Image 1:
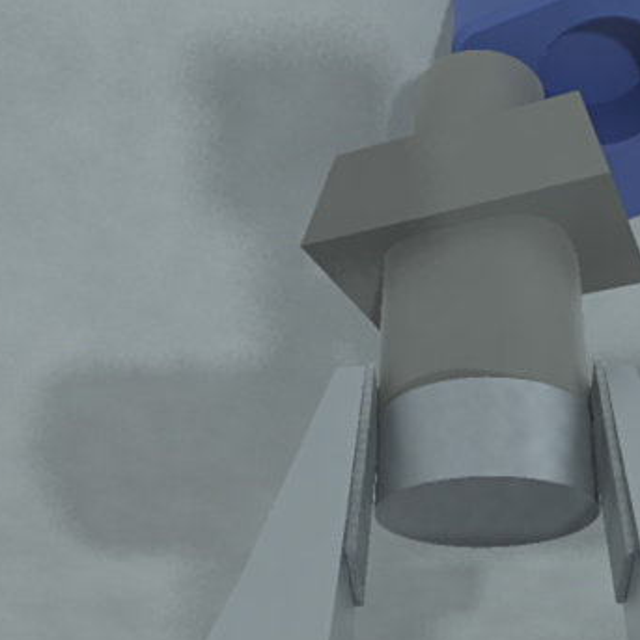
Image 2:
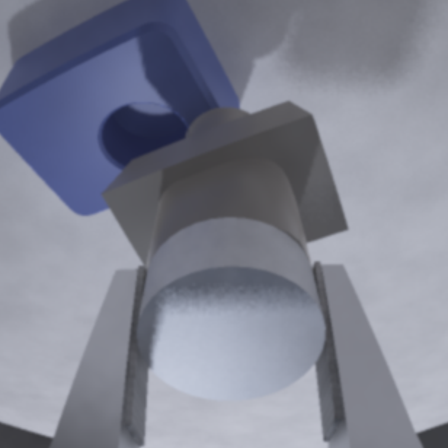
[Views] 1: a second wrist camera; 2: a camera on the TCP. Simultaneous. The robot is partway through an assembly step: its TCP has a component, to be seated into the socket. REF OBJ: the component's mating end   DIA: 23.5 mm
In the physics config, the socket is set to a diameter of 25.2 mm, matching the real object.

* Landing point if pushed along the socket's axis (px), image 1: (477, 89)
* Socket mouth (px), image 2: (145, 141)
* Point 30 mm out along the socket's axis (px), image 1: (631, 181)
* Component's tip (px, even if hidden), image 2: (226, 146)
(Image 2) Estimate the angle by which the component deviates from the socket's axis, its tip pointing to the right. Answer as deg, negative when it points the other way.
2
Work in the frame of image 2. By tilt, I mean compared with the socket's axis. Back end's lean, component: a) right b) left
b
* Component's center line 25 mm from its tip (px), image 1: (480, 210)
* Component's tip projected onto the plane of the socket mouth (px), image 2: (226, 138)
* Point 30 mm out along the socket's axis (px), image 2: (133, 220)
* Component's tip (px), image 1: (477, 98)
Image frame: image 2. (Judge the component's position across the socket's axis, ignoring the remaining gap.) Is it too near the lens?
Yes
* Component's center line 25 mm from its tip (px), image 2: (227, 188)
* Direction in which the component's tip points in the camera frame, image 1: [-0.01, -0.83, 0.56]
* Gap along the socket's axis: 3.4 mm
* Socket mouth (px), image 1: (605, 88)
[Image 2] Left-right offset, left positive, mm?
-22.7 mm
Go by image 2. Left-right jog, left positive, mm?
22.7 mm
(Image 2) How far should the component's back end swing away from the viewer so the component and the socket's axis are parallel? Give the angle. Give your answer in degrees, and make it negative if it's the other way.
17
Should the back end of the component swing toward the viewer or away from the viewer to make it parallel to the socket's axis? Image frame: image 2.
Away
